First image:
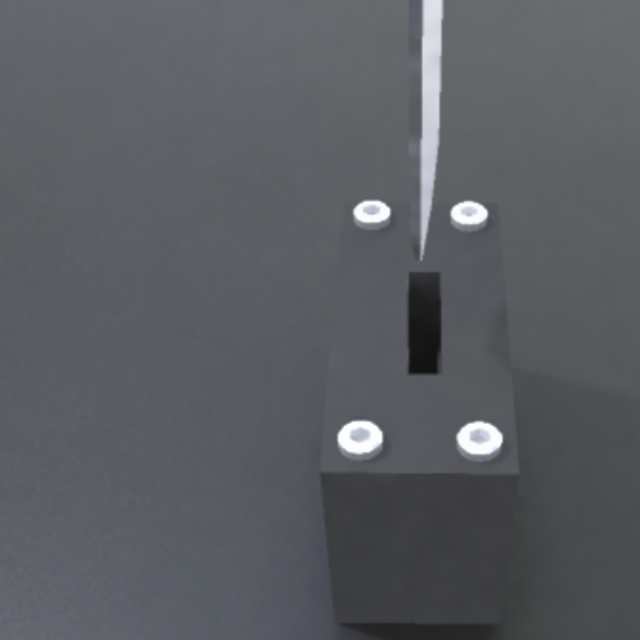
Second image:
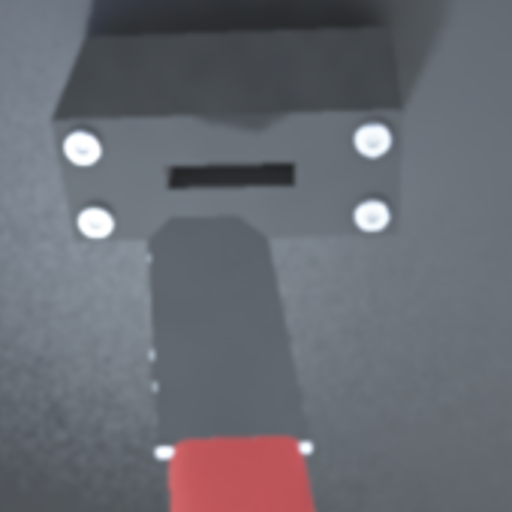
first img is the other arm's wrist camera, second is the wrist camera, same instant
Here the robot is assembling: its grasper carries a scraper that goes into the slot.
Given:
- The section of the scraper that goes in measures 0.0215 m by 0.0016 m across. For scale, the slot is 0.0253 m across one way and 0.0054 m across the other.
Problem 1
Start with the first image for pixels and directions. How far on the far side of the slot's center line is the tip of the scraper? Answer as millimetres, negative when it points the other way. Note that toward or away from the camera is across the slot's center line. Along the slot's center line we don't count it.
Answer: +4
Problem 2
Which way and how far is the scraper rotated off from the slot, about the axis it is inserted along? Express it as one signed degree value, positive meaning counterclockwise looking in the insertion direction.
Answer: -7°
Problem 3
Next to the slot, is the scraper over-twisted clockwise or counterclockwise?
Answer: clockwise
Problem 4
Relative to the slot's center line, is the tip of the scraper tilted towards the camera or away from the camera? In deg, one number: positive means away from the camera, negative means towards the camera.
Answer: +9
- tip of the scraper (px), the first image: [424, 231]
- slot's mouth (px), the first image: [424, 321]
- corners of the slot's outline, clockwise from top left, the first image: [408, 272], [440, 272], [442, 374], [407, 374]
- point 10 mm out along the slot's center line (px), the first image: [425, 269]
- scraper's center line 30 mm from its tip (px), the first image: [426, 51]
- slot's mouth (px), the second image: [230, 176]
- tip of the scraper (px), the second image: [205, 217]
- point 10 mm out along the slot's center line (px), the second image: [226, 204]
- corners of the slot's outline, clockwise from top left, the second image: [163, 166], [294, 162], [295, 186], [166, 189]
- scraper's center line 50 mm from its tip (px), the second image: [228, 405]
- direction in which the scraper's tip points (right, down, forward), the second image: [-0.12, -0.59, 0.80]
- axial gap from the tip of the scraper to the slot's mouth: 14 mm
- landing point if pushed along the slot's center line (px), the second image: [211, 177]
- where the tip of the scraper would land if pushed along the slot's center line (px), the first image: [422, 306]
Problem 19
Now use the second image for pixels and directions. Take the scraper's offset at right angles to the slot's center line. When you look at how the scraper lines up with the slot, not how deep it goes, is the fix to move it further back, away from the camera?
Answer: No
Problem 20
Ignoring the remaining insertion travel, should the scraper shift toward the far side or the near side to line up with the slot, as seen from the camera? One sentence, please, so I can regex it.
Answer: It should shift toward the near side.
